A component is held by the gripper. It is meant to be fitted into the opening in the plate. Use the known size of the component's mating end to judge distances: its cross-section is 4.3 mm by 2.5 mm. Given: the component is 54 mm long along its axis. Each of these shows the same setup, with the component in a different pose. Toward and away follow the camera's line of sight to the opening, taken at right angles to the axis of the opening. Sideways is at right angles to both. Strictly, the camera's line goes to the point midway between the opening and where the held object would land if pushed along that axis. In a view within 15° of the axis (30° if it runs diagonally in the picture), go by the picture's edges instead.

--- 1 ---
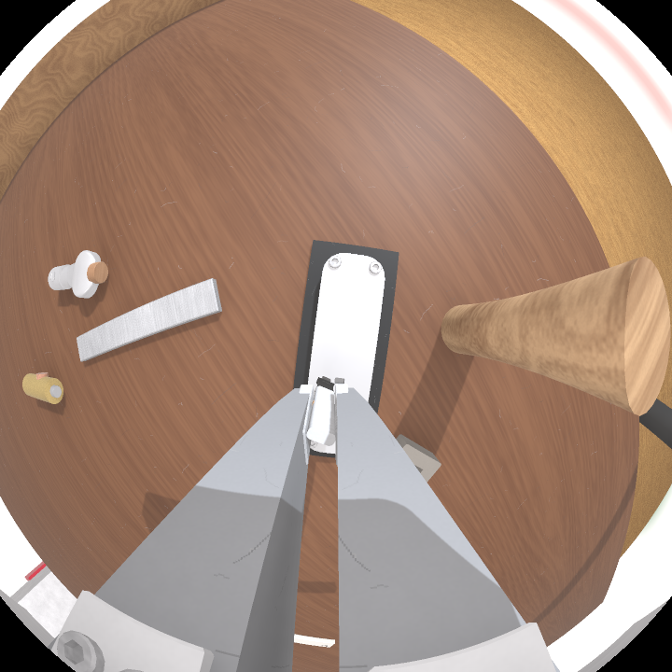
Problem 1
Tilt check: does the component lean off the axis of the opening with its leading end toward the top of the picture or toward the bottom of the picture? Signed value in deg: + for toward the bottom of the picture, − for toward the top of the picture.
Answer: -7
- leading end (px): (325, 379)
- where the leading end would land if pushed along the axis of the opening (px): (325, 378)
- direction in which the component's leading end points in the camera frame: [-0.01, -0.16, 0.99]

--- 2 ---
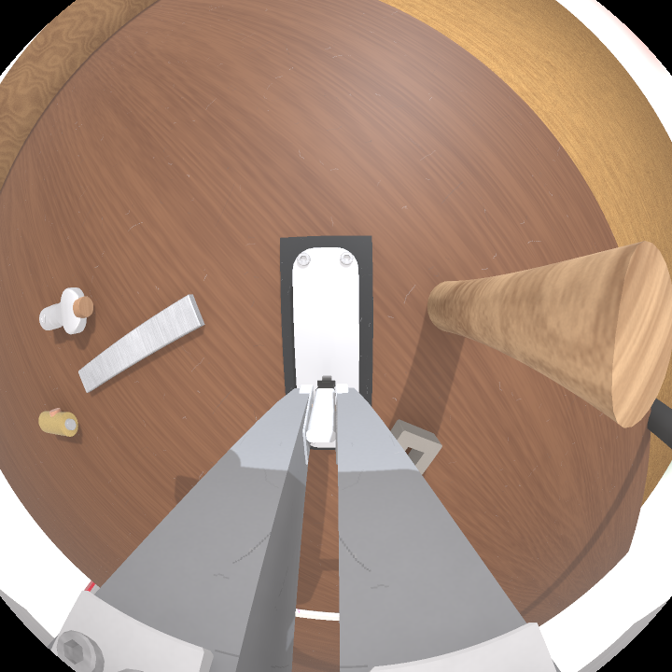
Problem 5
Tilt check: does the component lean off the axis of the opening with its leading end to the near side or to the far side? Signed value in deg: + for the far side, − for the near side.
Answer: 0
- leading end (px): (326, 379)
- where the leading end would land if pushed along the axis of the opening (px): (326, 378)
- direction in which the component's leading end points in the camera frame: [0.00, -0.15, 0.99]

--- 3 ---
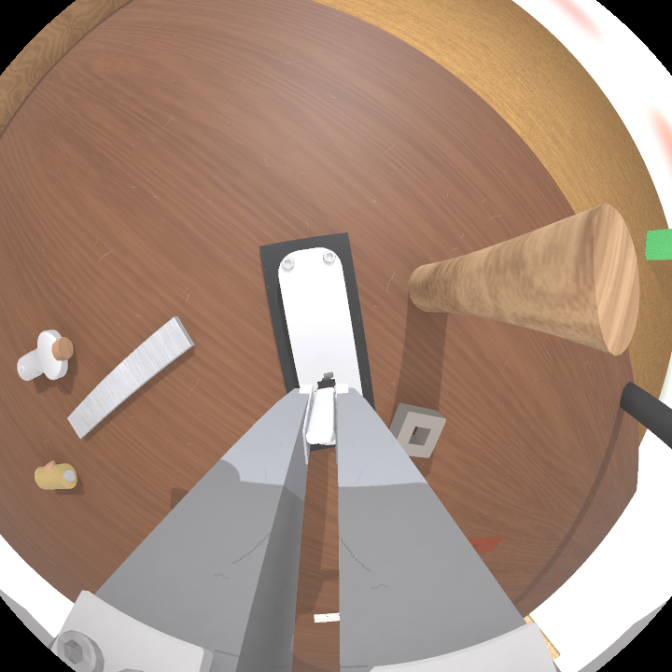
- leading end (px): (326, 379)
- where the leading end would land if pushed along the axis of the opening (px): (325, 376)
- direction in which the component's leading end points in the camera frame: [0.00, -0.15, 0.99]
